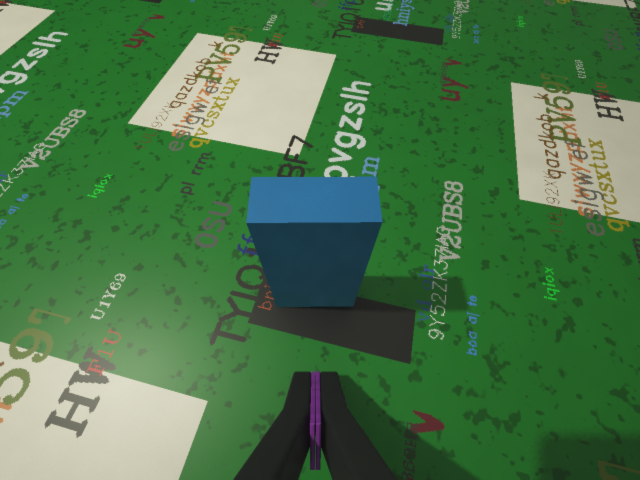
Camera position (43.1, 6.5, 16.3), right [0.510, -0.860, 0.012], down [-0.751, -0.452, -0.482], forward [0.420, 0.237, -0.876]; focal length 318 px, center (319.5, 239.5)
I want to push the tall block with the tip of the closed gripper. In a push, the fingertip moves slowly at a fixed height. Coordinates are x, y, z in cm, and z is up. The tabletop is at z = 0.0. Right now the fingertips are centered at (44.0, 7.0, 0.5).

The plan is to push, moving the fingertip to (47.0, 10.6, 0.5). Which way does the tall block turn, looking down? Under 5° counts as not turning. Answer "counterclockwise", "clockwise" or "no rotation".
clockwise
